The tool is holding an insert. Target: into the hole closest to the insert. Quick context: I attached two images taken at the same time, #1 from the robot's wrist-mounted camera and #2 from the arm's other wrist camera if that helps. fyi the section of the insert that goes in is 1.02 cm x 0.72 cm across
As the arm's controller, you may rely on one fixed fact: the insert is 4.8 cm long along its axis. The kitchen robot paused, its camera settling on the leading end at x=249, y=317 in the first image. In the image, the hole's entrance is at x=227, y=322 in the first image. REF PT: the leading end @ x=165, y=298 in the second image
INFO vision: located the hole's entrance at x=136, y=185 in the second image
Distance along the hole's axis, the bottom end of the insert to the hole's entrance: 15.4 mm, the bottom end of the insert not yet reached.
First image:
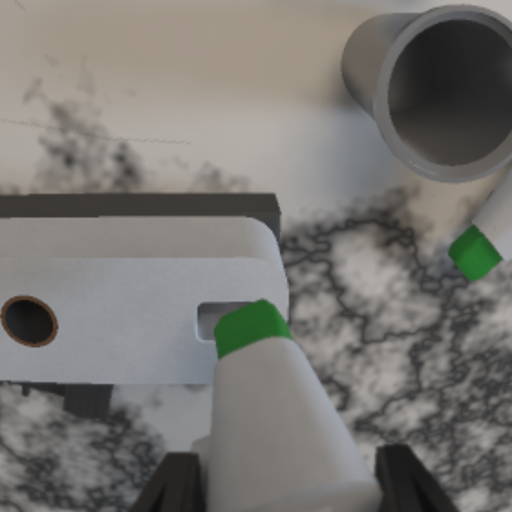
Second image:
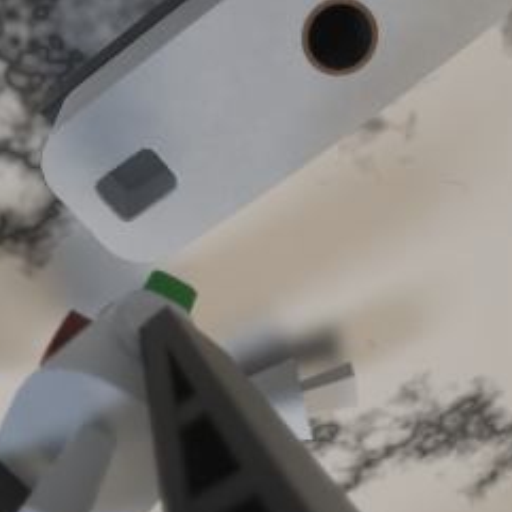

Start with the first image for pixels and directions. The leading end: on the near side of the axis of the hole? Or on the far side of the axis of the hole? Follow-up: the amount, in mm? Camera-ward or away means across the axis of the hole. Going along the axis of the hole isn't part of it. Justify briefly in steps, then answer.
The first image: leading end at x=249, y=317, hole at x=227, y=322
The second image: leading end at x=165, y=298, hole at x=136, y=185
Let g be the gap along the axis, d the offset away from the first image's camera, and s the offset to the right in the first image
s ≈ 3.7 mm
In the first image it looks -0.6 mm out along the axis: 0.56 g + 0.83 d - 0.03 s = -0.6
In the second image it looks 15.9 mm out along the axis: 0.46 g - 0.58 d + 0.67 s = 15.9
Solving: g = 15.4 mm, d = -11.0 mm
=> 11.0 mm to the near side

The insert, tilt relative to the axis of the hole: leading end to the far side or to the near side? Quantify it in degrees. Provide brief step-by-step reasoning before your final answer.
If it were straight, the insert would be seen about 33° from end-on
It's seen about 48° from end-on
Its rear end leans 48 - 33 = 15° to the far side, so its leading end points to the near side
=> 15° to the near side

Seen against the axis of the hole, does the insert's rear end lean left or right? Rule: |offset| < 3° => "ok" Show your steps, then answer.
Leading end at x=249, y=317
30 mm back along its center line: x=291, y=493
If it were straight, that would be at x=269, y=462
The difference has a component of 21.0 px right
At about 8.58 px/mm, that's 21.0 / 8.58 = 2.4 mm
Its rear end leans asin(2.4 / 30) = 5° that way, so its leading end points left
=> Right

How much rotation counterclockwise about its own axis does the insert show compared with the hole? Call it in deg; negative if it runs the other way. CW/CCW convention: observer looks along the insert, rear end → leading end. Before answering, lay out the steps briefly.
Across its leading end, its midline runs from x=226, y=327 to x=271, y=307
Matched to the hole, that would run from x=224, y=319 to x=273, y=315
So it's rolled about 28° counterclockwise
=> 28

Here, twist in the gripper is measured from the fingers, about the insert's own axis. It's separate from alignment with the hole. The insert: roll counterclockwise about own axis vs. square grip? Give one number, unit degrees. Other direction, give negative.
21

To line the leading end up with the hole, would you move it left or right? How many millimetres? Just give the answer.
3.7 mm left

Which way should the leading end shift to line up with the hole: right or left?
Left
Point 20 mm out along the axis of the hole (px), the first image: x=232, y=391
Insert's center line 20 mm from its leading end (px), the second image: x=125, y=378
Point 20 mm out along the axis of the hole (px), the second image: x=129, y=255
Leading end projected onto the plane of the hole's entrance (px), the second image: x=166, y=241
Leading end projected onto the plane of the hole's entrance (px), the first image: x=243, y=270

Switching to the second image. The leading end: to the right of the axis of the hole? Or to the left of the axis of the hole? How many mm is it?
5.2 mm right

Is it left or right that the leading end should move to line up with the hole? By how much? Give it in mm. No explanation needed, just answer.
5.2 mm left

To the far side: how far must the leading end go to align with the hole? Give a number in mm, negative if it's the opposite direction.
-10.3

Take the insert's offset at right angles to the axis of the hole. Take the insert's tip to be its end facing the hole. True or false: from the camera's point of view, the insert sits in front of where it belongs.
False
